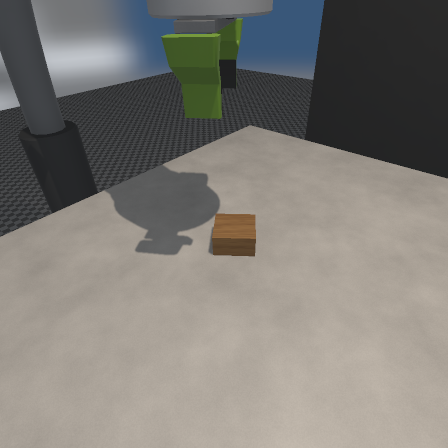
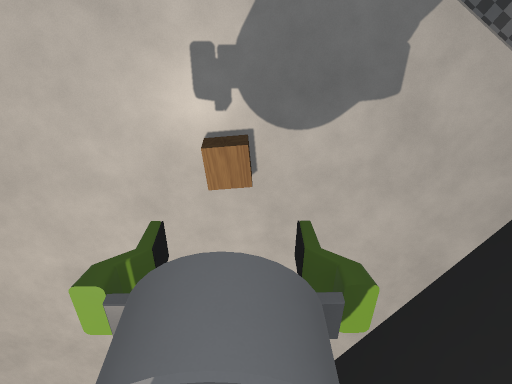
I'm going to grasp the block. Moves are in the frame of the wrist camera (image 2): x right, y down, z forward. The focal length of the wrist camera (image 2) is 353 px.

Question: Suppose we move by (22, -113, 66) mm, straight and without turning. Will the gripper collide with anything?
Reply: No
